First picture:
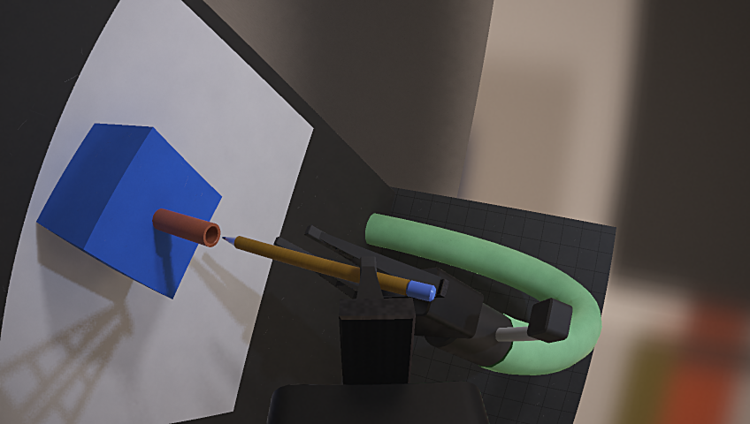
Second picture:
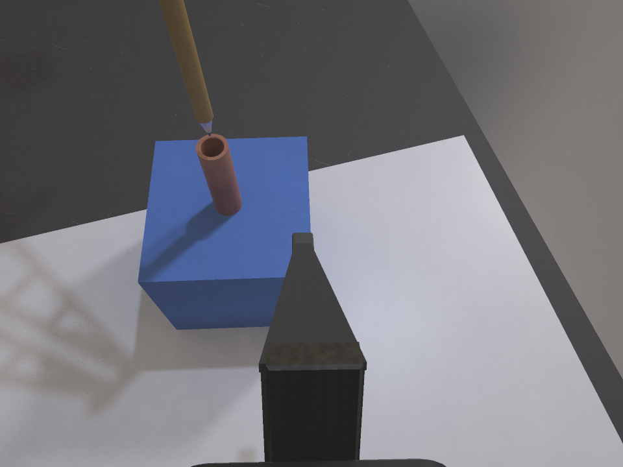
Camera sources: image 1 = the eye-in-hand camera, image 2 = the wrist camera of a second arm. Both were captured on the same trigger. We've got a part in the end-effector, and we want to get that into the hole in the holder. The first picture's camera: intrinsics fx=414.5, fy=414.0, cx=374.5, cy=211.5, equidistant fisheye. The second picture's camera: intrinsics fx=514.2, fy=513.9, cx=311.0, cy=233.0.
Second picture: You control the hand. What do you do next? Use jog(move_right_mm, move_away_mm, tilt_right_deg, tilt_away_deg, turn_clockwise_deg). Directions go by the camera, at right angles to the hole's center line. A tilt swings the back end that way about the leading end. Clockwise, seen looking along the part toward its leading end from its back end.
jog(-0.5, 0.3, 0, 0, 0)
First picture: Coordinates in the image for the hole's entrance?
(212,235)
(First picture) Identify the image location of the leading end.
(222,237)
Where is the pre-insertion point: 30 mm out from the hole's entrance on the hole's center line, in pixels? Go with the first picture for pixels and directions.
(249,246)
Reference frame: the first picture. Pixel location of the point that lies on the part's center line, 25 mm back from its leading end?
(254,247)
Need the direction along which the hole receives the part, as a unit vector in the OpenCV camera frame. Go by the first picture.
[-0.91, -0.18, 0.37]
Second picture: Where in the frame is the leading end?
(209,135)
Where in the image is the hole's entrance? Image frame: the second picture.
(212,146)
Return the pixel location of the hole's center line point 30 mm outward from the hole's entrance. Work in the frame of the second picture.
(198,101)
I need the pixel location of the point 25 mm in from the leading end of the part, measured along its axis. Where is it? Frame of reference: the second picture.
(198,96)
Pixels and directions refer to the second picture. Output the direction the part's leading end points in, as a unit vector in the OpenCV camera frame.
[0.00, 0.46, 0.89]
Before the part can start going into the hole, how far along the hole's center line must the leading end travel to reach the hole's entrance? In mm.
8.2 mm
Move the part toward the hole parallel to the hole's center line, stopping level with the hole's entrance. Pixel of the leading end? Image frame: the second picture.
(213,147)
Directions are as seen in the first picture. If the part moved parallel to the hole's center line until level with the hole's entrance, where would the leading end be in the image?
(212,234)
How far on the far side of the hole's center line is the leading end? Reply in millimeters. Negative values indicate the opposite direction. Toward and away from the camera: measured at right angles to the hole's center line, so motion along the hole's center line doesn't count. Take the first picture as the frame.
+0.3
